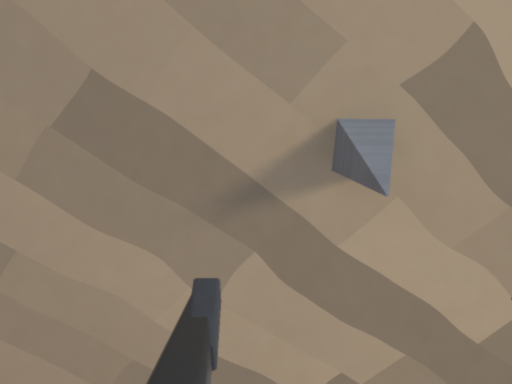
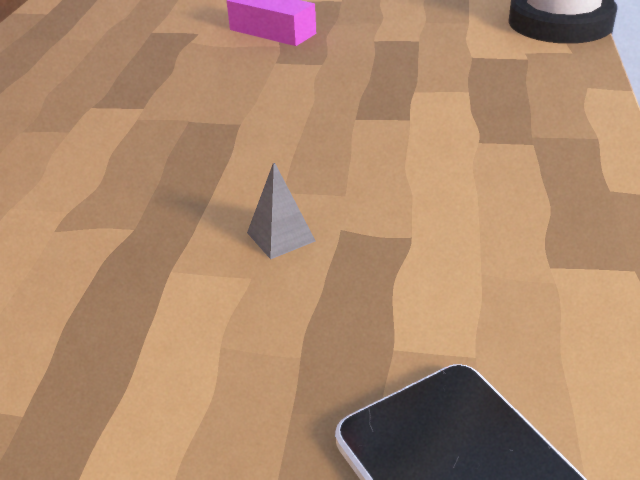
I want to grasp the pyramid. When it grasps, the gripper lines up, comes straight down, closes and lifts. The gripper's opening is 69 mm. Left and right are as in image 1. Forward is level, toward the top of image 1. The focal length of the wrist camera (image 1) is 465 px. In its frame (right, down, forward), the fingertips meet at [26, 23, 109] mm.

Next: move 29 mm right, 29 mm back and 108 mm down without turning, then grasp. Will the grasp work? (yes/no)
yes
